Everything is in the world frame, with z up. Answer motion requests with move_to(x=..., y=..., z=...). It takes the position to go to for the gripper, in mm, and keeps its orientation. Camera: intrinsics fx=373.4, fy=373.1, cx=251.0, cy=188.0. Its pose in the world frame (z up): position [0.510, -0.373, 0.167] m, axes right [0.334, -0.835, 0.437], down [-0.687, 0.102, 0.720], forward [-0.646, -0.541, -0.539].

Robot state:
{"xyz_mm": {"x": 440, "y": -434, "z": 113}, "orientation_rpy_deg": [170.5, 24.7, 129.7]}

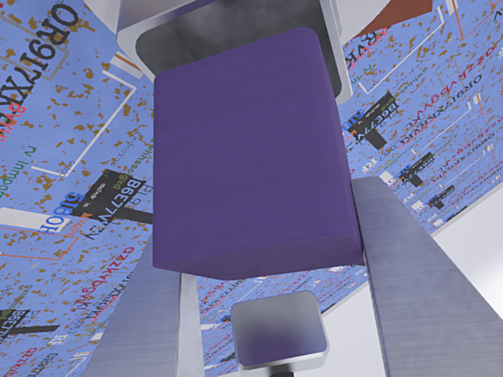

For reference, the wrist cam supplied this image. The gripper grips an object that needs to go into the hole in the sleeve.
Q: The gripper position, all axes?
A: {"x": 440, "y": -434, "z": 113}
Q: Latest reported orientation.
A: [170.5, 24.7, 129.7]
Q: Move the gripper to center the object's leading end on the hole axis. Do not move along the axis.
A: move_to(x=443, y=-431, z=113)
